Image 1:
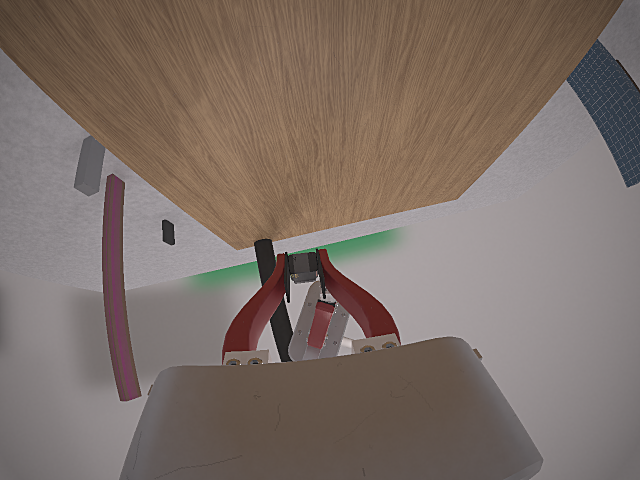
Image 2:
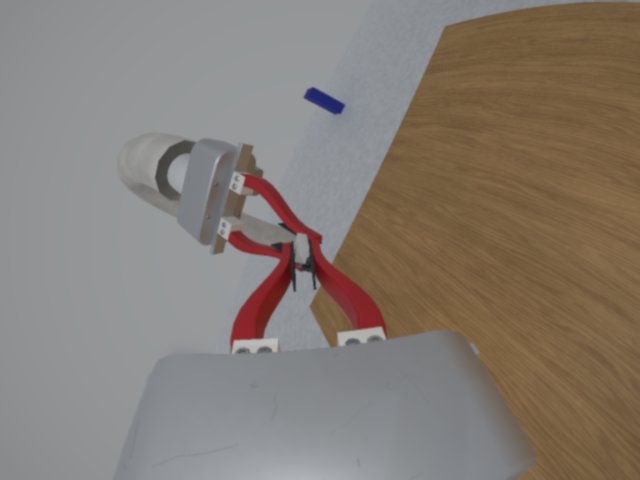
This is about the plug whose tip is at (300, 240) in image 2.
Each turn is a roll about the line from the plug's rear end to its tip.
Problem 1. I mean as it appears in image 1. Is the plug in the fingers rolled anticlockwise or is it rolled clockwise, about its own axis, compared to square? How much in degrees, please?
anticlockwise, 19 degrees

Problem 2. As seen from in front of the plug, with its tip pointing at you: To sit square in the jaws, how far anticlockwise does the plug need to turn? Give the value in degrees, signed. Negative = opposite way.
-19

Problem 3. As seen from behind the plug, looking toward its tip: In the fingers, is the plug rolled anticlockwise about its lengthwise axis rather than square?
no

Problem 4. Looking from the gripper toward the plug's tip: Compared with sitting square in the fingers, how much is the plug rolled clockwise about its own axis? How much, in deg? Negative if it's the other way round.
19
